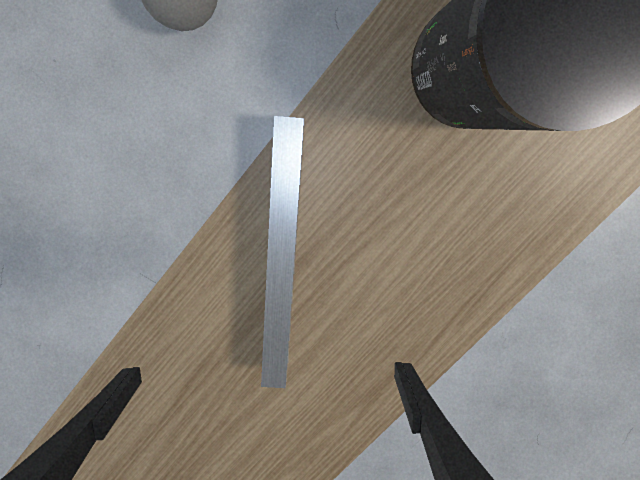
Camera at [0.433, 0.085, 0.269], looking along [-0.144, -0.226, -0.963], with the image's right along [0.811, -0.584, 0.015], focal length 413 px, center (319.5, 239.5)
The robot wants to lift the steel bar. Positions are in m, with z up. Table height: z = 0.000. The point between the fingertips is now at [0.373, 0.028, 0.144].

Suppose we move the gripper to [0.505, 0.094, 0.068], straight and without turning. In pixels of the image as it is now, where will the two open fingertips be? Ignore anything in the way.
[334, 10] and [532, 8]

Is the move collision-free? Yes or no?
No

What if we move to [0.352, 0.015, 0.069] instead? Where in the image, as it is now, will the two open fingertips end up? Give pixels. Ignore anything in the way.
[186, 330] and [350, 327]

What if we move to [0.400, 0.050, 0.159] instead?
[141, 300] and [443, 295]
